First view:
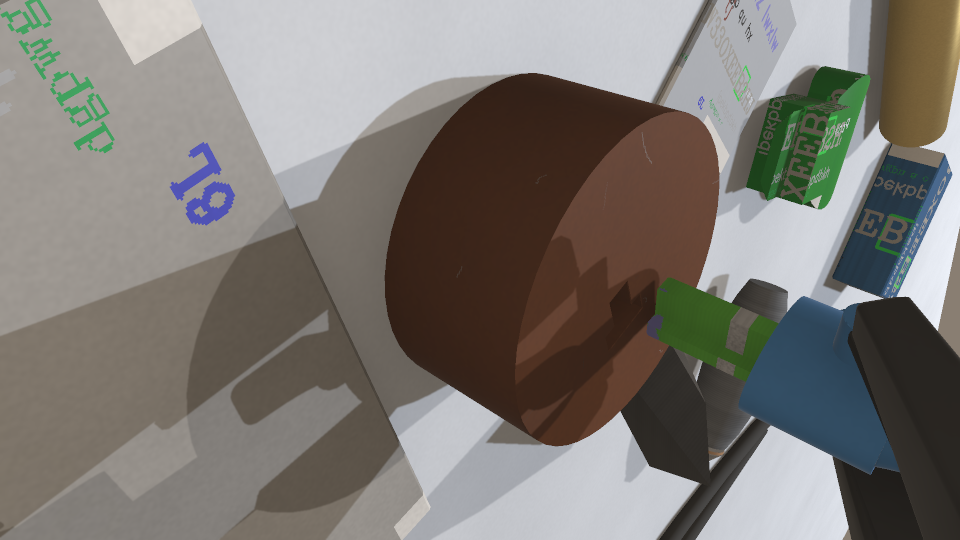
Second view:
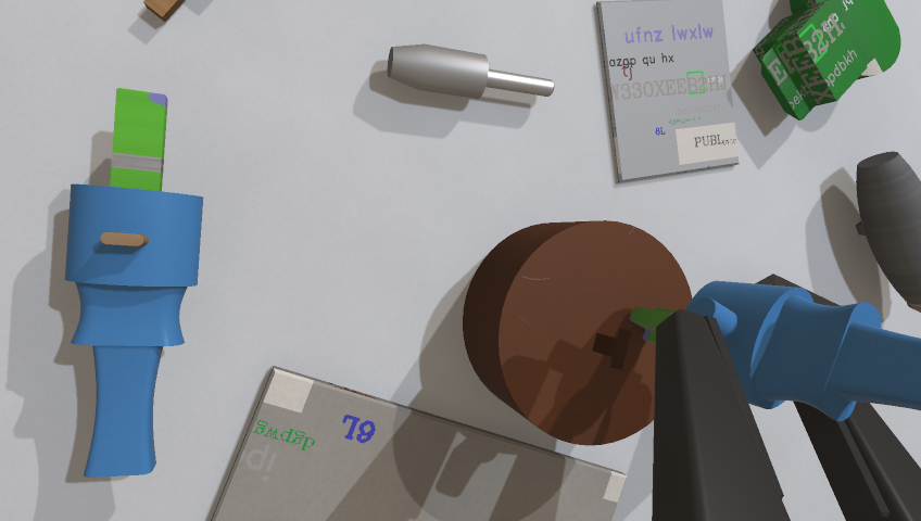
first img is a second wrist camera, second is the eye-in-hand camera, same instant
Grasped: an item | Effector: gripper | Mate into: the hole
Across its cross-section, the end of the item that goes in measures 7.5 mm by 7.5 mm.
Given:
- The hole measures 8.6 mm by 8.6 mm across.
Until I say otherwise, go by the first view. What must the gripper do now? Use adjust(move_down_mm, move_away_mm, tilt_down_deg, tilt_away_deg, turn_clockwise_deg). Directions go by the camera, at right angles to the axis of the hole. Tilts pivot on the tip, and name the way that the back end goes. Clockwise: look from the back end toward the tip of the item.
adjust(3.5, -8.6, 0, -4, -12)
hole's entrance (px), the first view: (622,311)
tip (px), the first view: (660,301)
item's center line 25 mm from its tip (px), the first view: (833,378)
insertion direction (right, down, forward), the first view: [-0.74, -0.36, 0.57]
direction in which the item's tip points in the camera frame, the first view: [-0.77, -0.38, 0.52]
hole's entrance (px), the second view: (611,346)
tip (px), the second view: (643,320)
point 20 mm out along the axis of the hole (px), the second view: (674,368)
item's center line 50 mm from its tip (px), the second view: (895,369)
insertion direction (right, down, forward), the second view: [-0.32, -0.04, 0.95]
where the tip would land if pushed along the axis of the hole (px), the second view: (640,319)
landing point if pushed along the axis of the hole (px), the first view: (654,298)
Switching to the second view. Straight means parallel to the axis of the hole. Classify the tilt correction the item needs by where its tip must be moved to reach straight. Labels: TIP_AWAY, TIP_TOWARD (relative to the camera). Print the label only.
TIP_AWAY
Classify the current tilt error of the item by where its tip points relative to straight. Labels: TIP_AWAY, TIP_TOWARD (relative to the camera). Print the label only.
TIP_TOWARD
